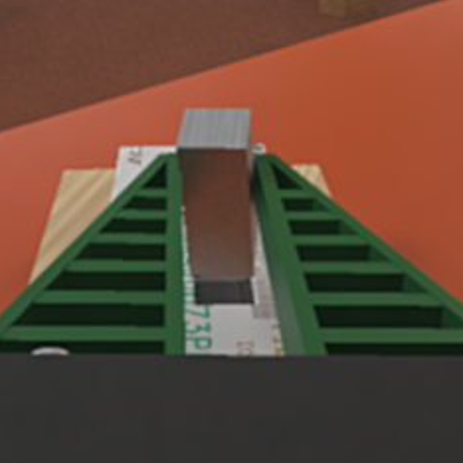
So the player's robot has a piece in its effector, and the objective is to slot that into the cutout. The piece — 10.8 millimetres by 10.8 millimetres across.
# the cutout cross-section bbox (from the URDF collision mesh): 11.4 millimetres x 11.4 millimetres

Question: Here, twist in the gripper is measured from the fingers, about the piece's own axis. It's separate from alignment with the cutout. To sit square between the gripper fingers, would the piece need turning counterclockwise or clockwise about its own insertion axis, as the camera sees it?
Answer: Counterclockwise
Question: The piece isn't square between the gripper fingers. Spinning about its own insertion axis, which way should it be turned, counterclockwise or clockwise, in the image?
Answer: counterclockwise
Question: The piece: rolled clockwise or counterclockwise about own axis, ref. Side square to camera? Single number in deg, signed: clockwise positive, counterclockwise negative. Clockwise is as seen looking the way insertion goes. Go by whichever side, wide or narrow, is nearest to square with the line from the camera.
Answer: 8
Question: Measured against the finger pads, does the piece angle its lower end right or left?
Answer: right
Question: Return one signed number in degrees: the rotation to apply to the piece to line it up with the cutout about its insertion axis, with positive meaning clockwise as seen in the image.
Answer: -9
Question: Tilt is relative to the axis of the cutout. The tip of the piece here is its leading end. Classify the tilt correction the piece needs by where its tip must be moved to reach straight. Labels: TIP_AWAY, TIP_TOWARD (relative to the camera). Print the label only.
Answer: TIP_TOWARD
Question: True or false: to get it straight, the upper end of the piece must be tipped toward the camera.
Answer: False
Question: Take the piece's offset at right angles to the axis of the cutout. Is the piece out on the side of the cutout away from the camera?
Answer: No
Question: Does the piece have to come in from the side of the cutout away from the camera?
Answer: No
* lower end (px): [224, 253]
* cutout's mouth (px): [224, 285]
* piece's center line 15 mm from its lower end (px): [219, 183]
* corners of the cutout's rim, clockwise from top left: [193, 268], [251, 267], [257, 303], [194, 304]
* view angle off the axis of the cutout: 56 deg
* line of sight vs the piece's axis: 47 deg
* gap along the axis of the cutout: 0.0120 m
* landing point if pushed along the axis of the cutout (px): [224, 313]
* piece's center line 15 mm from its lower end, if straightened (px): [224, 173]
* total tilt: 12 deg
